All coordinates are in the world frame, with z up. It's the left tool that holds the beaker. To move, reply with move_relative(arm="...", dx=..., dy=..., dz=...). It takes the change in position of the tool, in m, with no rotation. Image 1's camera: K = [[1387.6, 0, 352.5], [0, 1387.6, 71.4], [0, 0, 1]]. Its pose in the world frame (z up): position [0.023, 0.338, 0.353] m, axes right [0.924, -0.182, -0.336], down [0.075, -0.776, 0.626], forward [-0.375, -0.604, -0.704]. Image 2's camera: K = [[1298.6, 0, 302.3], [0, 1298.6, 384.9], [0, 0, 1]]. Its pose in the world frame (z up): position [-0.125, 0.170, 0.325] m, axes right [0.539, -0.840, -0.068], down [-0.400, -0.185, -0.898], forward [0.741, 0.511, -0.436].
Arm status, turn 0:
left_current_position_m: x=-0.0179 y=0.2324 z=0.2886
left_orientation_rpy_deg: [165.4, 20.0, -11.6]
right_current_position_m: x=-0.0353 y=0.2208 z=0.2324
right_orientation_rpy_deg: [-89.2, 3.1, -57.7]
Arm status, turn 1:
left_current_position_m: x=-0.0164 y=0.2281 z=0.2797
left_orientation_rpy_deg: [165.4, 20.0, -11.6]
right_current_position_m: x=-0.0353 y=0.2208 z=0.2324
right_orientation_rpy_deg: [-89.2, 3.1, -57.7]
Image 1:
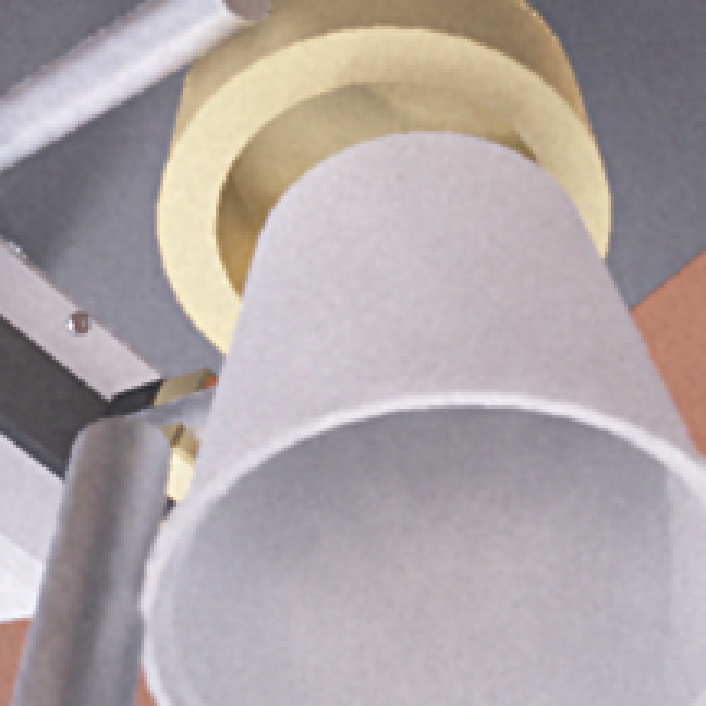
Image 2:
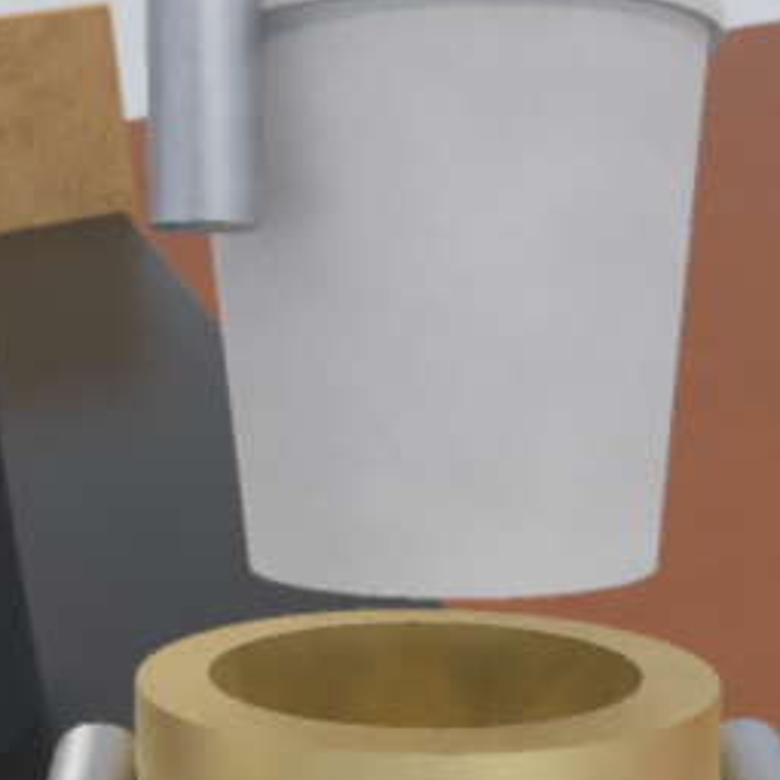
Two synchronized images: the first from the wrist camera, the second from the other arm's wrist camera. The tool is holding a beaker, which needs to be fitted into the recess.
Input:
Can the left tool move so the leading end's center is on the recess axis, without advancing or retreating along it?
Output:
move_relative(arm="left", dx=-0.0039, dy=0.0010, dz=0.0014)
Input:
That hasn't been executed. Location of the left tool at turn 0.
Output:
x=-0.0179 y=0.2324 z=0.2886
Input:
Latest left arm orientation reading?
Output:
[165.4, 20.0, -11.6]
